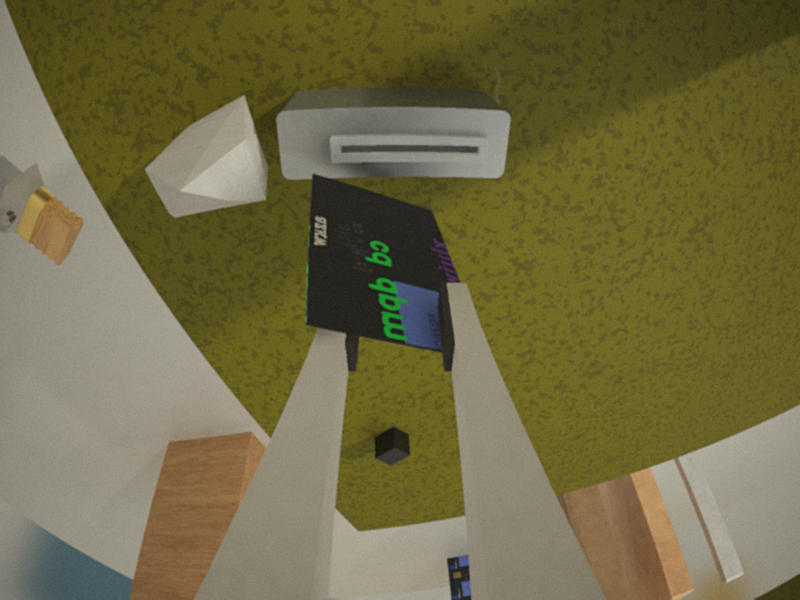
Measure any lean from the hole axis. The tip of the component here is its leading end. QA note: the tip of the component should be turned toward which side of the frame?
Right
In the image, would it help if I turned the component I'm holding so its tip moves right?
Yes
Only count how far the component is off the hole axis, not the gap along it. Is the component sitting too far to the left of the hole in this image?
Yes
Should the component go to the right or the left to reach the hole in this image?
The right
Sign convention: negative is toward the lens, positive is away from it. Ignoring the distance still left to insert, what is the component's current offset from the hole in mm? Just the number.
16.9
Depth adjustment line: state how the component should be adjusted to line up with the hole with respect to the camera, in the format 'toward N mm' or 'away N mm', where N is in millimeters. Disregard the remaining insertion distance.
toward 16.9 mm
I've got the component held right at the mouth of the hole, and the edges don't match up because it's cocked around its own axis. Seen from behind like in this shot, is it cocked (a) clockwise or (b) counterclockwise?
a
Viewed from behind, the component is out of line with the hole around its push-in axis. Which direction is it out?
Clockwise
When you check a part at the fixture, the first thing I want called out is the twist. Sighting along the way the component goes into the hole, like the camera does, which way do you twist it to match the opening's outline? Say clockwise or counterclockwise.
counterclockwise
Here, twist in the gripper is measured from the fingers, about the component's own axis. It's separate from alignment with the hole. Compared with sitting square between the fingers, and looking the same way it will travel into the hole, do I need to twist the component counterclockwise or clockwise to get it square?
counterclockwise
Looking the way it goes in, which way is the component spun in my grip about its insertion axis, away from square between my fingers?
Clockwise
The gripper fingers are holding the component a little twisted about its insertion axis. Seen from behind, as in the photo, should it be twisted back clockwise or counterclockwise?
Counterclockwise
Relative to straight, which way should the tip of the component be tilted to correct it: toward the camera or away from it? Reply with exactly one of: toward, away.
away
